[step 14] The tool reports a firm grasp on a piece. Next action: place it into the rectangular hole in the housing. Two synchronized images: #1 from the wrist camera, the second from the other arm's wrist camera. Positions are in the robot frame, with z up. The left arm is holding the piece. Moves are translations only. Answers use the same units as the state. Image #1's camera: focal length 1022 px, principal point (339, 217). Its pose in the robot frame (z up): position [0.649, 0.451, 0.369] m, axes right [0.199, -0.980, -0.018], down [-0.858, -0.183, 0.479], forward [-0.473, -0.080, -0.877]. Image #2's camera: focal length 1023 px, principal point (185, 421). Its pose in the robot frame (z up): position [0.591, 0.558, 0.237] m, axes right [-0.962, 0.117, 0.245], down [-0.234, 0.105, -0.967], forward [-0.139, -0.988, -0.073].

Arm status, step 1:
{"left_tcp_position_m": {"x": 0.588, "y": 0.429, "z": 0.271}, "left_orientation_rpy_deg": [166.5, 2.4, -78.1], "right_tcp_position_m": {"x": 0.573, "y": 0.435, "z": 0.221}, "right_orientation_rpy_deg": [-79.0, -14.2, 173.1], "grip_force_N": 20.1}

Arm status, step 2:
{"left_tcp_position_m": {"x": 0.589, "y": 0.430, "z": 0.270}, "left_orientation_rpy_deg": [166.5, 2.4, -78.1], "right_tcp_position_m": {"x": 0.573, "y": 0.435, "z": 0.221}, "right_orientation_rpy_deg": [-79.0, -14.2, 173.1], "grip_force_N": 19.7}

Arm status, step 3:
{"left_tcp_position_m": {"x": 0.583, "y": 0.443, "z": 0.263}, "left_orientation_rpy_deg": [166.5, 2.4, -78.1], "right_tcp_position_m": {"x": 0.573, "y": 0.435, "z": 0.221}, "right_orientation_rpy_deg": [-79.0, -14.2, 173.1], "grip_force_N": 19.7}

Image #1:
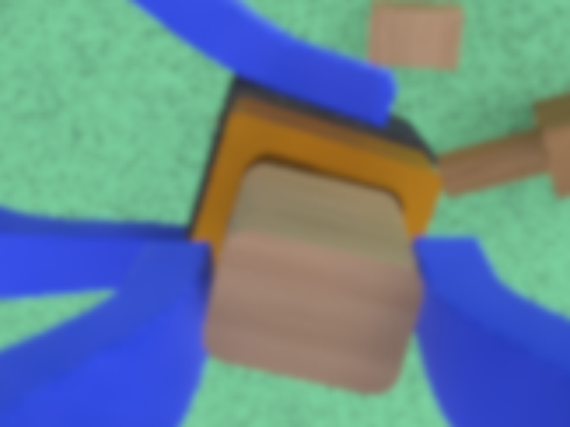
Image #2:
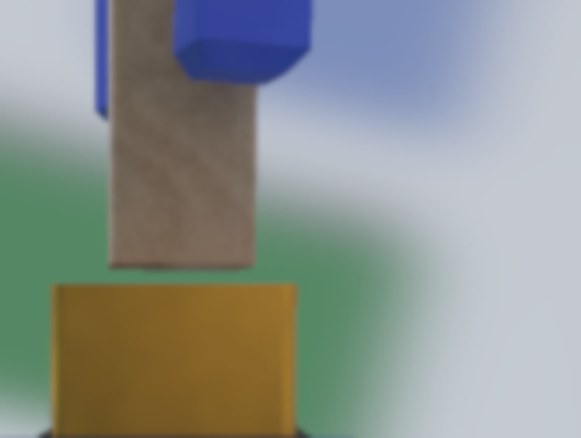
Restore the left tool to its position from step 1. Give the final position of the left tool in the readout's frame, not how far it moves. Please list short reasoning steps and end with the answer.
Now at {"x": 0.583, "y": 0.443, "z": 0.263}
Move by {"x": 0.005, "y": -0.014, "z": 0.008}
x: 0.583 + 0.005 = 0.588
y: 0.443 - 0.014 = 0.429
z: 0.263 + 0.008 = 0.271
Final answer: {"x": 0.588, "y": 0.429, "z": 0.271}

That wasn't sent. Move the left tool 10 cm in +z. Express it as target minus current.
{"x": 0.000, "y": 0.000, "z": 0.100}
